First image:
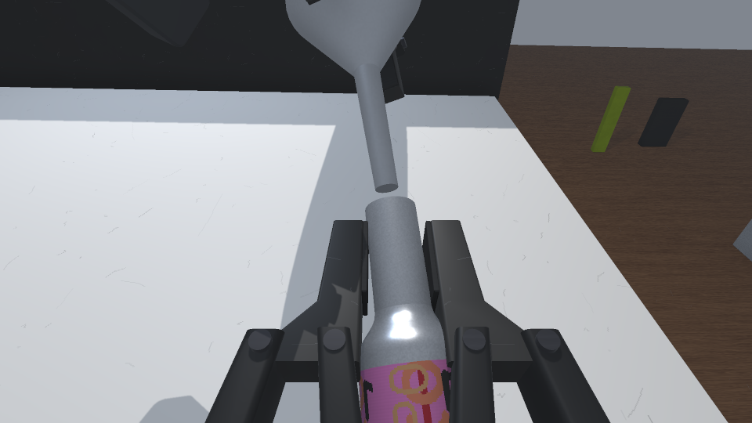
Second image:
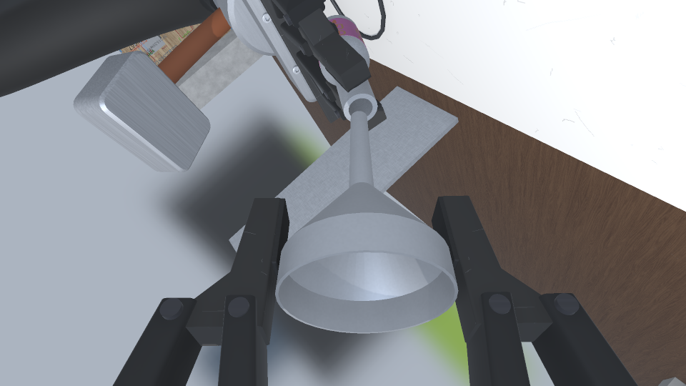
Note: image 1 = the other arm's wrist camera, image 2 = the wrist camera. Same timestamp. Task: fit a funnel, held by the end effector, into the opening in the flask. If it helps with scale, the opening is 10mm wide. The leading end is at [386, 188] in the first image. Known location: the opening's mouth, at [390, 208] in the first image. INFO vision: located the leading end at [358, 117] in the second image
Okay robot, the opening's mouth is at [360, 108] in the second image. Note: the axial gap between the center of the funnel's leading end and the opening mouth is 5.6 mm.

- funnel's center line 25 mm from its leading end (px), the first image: [373, 112]
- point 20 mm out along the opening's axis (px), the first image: [382, 150]
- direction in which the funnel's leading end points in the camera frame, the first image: [0.15, 0.94, -0.31]
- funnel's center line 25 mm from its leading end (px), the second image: [360, 160]
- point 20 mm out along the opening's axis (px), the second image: [371, 139]
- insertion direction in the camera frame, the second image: [-0.16, -0.73, 0.67]
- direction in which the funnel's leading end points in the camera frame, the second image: [0.01, -0.74, 0.67]
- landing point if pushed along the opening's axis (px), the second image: [356, 109]
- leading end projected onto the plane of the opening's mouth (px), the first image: [389, 205]
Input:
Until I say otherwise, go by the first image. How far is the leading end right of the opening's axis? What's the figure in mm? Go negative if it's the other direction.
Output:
0
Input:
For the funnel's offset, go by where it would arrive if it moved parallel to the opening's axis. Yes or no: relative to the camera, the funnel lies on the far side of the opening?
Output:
No
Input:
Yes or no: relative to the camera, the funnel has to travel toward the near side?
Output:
No
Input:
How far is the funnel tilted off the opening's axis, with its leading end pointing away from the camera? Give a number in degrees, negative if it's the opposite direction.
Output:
9
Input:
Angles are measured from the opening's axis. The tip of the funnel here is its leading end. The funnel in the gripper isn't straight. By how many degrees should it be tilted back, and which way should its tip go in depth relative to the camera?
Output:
9°, tip toward the camera
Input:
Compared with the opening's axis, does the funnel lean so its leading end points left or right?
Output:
right
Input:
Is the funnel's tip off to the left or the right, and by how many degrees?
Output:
The right, 2°
